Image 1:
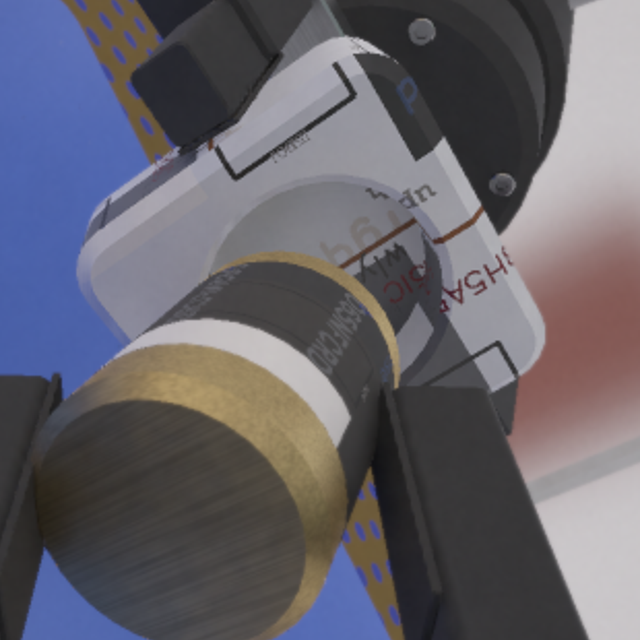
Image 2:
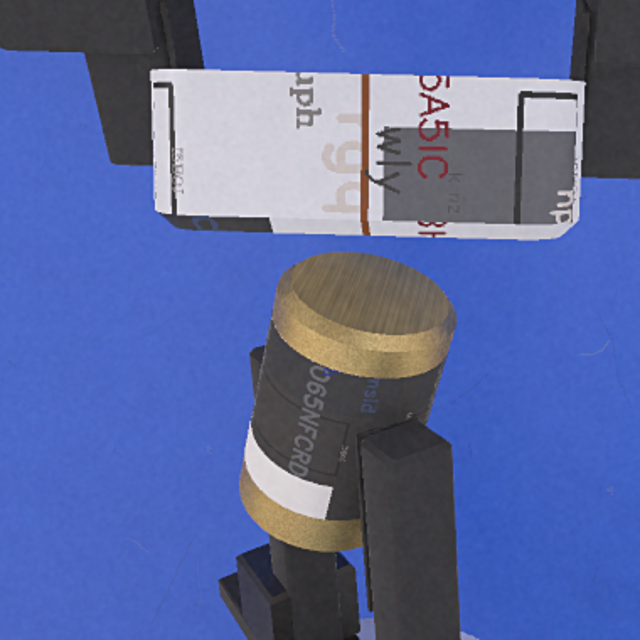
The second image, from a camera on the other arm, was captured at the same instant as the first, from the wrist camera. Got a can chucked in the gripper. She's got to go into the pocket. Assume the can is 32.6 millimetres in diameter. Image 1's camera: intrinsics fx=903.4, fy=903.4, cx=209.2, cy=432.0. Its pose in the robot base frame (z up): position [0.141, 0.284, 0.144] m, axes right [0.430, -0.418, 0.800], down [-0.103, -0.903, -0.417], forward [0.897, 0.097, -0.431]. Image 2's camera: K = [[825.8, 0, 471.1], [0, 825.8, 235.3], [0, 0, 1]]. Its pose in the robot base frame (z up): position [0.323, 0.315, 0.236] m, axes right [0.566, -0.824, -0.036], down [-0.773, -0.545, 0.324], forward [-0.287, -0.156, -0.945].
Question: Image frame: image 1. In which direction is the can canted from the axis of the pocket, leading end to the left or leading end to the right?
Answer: Right
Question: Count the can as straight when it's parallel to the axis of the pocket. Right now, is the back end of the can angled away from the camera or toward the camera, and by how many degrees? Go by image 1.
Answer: Toward the camera, 9 degrees
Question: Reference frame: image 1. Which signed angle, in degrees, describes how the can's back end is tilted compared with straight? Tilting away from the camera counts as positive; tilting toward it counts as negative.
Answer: -9°
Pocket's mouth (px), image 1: [325, 304]
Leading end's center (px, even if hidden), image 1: [287, 358]
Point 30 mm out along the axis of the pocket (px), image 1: [356, 391]
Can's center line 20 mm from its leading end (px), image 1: [247, 415]
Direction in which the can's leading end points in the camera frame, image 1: [0.33, -0.42, 0.85]
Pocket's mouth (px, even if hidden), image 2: [378, 213]
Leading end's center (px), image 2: [371, 290]
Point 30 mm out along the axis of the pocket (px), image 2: [376, 386]
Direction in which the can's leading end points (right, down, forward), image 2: [0.26, -0.88, -0.39]
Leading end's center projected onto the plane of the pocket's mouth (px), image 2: [372, 208]
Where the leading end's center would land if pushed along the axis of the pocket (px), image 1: [278, 319]
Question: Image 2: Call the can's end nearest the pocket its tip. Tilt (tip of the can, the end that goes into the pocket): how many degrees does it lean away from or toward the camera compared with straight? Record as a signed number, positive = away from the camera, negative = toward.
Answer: -17°
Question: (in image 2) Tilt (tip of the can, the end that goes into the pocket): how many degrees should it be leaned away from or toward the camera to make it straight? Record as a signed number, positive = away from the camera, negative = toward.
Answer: 17°
